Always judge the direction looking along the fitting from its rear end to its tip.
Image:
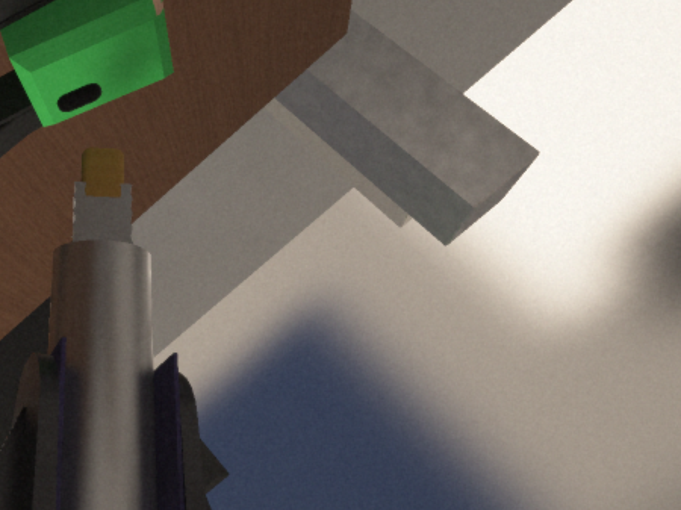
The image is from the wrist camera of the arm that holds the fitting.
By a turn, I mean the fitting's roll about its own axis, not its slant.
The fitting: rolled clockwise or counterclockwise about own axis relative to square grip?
Counterclockwise

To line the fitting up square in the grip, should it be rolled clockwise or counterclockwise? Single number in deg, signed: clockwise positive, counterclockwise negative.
14
